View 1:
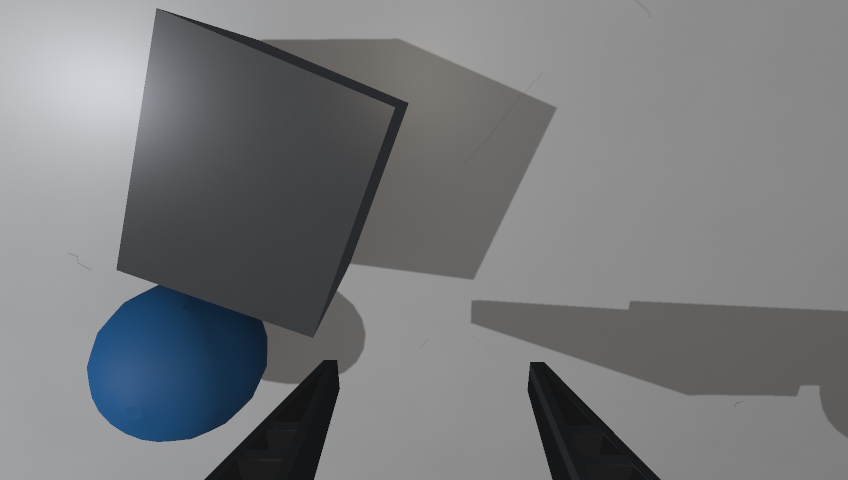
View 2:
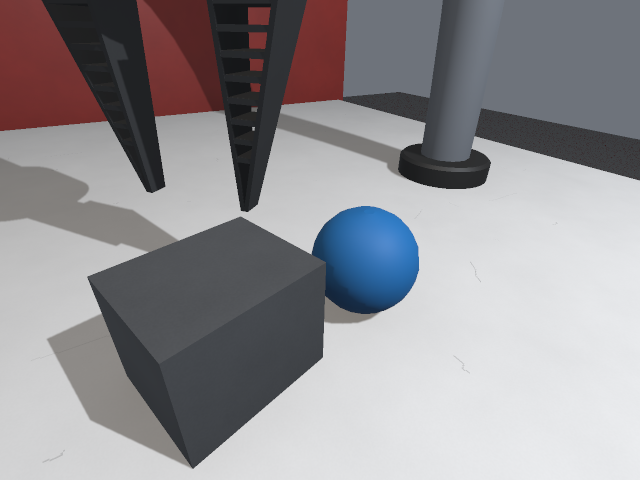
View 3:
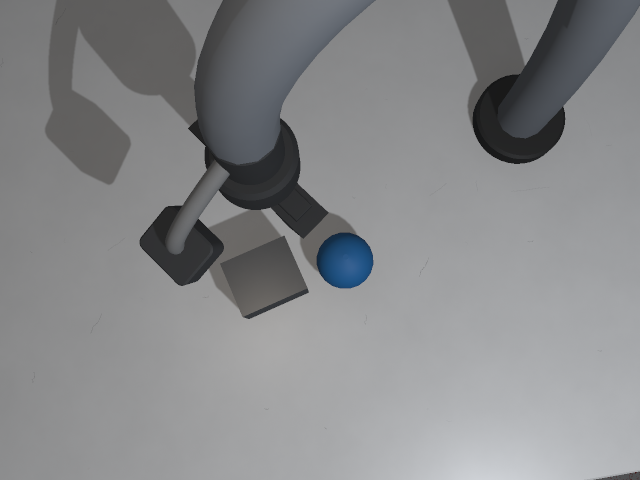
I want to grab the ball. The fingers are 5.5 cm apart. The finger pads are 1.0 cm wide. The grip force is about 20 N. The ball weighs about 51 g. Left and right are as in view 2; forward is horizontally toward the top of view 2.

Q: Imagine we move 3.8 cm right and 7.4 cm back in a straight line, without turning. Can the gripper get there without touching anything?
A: No.
